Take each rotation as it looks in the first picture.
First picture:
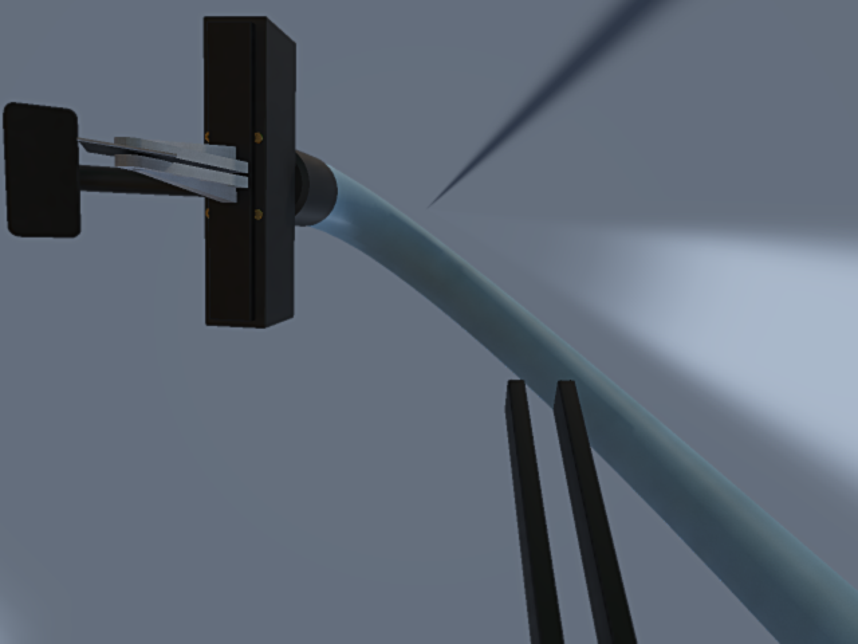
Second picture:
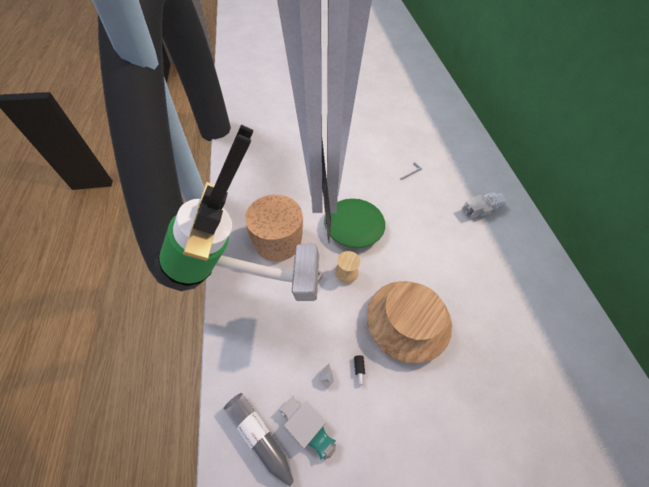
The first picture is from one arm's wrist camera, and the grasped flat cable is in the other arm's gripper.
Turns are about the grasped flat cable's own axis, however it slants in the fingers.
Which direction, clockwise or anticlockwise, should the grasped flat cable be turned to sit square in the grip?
anticlockwise
